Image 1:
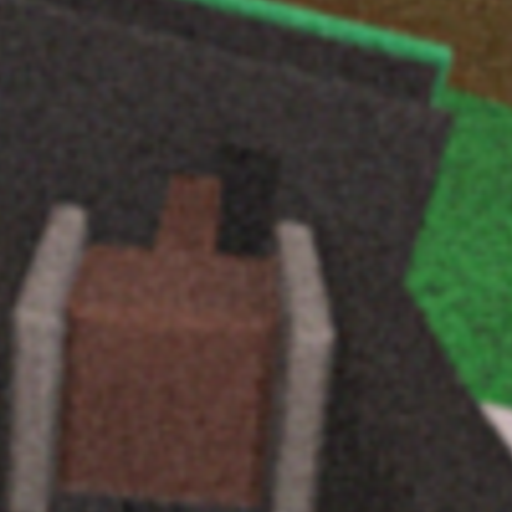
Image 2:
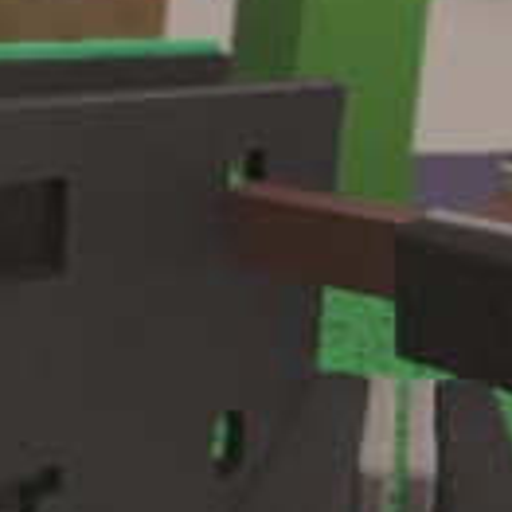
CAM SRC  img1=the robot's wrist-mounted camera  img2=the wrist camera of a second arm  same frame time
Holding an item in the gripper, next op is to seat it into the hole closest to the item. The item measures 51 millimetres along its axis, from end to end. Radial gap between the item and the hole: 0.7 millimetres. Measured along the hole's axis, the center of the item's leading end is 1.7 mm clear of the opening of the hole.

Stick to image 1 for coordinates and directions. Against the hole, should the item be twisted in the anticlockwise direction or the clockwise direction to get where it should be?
clockwise

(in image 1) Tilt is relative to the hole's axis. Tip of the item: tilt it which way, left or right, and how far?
3° to the right

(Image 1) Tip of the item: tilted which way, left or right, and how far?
3° to the left

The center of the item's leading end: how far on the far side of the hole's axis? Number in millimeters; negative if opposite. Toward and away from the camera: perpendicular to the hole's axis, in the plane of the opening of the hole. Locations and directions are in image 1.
2.7

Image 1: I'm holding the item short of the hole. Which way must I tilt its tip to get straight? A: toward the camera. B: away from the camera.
A

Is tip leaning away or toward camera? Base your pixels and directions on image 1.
away
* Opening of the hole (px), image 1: (237, 205)
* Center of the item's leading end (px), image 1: (193, 223)
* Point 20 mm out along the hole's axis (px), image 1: (219, 272)
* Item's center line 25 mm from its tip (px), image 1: (182, 296)
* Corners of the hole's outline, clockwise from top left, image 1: (222, 145), (281, 161), (253, 263), (194, 247)
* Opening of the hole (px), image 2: (248, 195)
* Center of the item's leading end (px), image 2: (235, 221)
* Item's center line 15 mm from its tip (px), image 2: (326, 240)
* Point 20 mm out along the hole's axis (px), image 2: (364, 233)
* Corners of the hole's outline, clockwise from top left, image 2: (235, 155), (267, 151), (260, 234), (228, 241)
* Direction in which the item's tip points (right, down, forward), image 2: [-0.85, -0.08, 0.52]
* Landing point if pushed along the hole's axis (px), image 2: (226, 218)
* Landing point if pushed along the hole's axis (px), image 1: (195, 218)

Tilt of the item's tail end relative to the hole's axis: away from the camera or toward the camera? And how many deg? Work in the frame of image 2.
1° away
